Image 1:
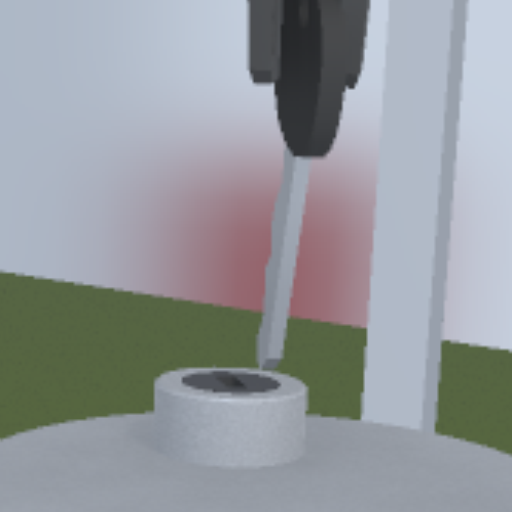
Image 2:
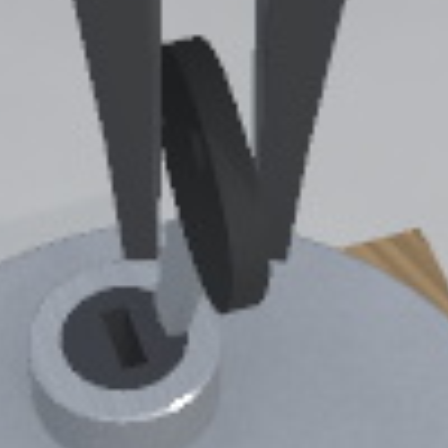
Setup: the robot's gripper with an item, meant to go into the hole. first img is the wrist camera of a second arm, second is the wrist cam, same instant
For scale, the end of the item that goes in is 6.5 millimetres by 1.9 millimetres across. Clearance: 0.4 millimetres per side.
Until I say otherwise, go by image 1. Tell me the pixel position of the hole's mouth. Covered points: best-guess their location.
[231, 382]
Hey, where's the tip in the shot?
[266, 364]
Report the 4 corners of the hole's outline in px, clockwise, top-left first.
[213, 376], [233, 376], [248, 388], [228, 388]
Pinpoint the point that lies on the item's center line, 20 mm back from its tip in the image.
[285, 226]
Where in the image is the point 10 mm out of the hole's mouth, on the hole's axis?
[234, 304]
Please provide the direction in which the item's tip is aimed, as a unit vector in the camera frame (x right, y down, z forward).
[-0.10, 0.80, 0.60]
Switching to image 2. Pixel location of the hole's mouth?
[124, 337]
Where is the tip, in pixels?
[166, 310]
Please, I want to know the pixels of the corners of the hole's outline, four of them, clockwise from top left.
[100, 312], [125, 305], [148, 363], [122, 370]
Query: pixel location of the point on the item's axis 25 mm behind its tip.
[190, 237]
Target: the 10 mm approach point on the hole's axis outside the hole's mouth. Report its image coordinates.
[120, 276]
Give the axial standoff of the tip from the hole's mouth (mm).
2
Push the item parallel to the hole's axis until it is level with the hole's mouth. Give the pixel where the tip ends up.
[167, 323]
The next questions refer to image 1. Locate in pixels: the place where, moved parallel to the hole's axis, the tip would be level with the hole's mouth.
[265, 381]
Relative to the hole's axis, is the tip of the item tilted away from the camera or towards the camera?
away
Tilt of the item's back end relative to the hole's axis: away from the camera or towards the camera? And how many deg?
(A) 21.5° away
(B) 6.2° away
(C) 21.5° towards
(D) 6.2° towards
C
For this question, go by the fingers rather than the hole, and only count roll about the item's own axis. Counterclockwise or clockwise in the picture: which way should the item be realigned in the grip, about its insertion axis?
clockwise
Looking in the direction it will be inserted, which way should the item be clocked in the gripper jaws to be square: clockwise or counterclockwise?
Clockwise
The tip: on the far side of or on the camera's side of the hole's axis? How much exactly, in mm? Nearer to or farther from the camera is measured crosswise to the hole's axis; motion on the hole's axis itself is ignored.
1 mm to the far side
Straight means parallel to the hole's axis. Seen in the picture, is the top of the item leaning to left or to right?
right
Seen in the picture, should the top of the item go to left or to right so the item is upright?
left
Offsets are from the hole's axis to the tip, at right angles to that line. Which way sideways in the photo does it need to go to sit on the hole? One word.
left
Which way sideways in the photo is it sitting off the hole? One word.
right
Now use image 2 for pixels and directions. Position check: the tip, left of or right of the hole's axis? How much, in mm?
4 mm right
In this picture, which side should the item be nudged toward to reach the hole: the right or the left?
It should be nudged toward the left.
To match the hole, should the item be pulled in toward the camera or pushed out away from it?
Pulled in
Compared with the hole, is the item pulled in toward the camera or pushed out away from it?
Pushed out
